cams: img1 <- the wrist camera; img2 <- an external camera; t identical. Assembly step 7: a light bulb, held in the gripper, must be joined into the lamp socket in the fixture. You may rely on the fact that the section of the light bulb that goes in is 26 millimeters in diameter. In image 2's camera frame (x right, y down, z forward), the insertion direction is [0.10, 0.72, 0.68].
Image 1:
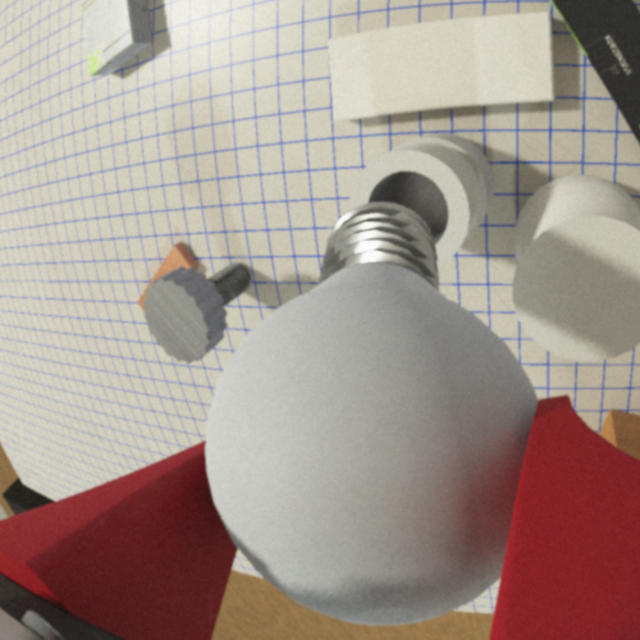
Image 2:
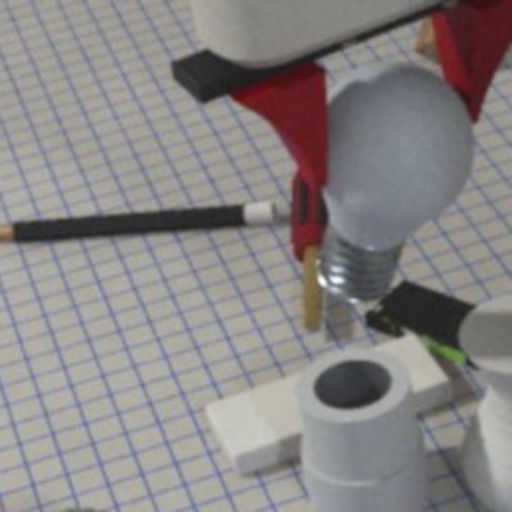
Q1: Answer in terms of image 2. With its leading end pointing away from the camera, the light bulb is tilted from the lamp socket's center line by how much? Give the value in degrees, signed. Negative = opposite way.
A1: 12
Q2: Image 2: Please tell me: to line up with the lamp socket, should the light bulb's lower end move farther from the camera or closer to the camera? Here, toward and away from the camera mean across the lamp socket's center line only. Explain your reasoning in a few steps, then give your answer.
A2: Image 2: leading end at [353, 277], lamp socket at [352, 384]
Image 1: leading end at [381, 249], lamp socket at [406, 213]
Let g be the gap along the axis, d the offset away from image 2's camera, and s the offset to the right in image 2
s ≈ 5.6 mm
In image 2 it looks 34.5 mm out along the axis: 0.78 g + 0.62 d = 34.5
In image 1 it looks 9.8 mm out along the axis: 0.36 g - 0.71 d - 0.6 s = 9.8
Solving: g = 42.0 mm, d = 2.8 mm
Answer: closer
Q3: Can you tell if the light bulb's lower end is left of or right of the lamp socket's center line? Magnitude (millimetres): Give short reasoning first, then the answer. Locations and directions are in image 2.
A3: Leading end at [353, 277], lamp socket at [352, 384]
Gap along the axis ≈ 42.0 mm
Pushed straight in, it lands at [368, 377]
Its miss has a component of 16.4 px right
Scale that way ≈ 2.91 px/mm
Offset = 16.4 / 2.91 = 5.6 mm
Answer: 5.6 mm right
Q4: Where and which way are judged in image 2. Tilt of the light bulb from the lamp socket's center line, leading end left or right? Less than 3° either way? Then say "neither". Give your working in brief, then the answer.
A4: Leading end at [353, 277]
50 mm back along its center line: [387, 162]
If it were straight, that would be at [333, 144]
The difference has a component of 50.3 px right
At about 3.26 px/mm, that's 50.3 / 3.26 = 15.4 mm
Its rear end leans asin(15.4 / 50) = 18° that way, so its leading end points left
Answer: left
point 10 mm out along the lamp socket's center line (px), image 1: [397, 220]
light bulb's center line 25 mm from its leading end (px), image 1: [378, 317]
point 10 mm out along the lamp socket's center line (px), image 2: [349, 361]
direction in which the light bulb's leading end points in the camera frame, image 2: [-0.23, 0.59, 0.77]
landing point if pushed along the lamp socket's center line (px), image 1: [425, 209]
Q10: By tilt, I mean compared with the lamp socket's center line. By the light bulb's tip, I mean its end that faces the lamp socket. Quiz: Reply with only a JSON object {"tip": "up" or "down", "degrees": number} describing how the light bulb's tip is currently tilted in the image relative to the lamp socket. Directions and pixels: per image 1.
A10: {"tip": "up", "degrees": 15}
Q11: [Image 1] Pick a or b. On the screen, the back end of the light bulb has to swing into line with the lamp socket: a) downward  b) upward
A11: b
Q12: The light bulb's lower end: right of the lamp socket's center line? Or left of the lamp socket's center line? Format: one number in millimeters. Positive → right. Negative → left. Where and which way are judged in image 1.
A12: 6.1
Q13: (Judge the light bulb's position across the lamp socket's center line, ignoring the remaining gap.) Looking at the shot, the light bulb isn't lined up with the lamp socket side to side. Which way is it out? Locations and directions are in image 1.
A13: Right
